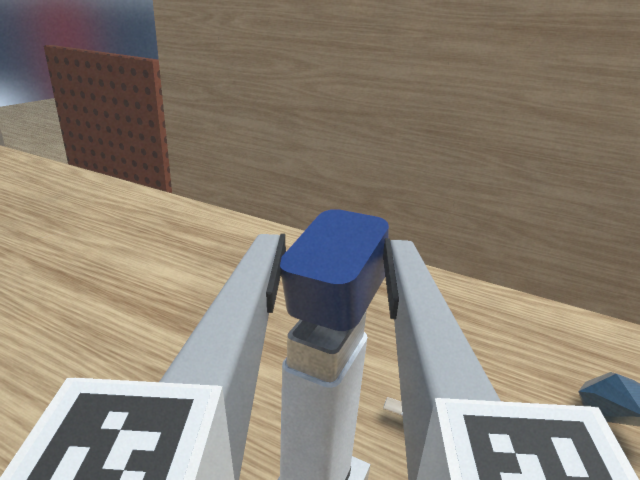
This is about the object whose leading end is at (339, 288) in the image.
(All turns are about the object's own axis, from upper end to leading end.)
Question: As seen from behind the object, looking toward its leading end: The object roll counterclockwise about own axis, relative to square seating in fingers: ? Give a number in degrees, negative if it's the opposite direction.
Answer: -23
